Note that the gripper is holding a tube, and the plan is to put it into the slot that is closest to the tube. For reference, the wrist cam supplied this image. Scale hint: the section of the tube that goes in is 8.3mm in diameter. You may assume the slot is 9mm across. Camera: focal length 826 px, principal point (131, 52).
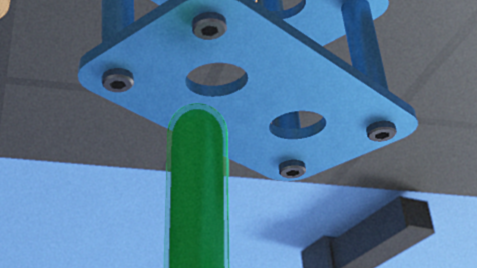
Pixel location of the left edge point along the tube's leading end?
(184, 106)
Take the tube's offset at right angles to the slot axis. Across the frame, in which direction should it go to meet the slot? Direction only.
right
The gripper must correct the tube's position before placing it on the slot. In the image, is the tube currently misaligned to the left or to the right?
To the left
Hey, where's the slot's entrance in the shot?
(216, 80)
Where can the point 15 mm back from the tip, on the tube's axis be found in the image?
(197, 209)
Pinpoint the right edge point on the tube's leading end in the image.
(211, 106)
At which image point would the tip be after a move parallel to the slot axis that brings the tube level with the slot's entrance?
(195, 71)
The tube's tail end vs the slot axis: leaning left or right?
left
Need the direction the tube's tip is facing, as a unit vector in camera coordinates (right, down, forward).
[0.05, -0.86, 0.51]
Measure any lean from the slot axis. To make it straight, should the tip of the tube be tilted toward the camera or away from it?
The tip should be tilted 4° away from the camera.
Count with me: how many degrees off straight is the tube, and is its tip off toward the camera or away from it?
4 degrees, toward the camera.
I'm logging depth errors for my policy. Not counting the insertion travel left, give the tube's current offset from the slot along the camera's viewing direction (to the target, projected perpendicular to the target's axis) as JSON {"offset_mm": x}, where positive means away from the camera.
{"offset_mm": -2.5}
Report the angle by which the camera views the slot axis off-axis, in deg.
57
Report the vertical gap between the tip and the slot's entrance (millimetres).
5.8
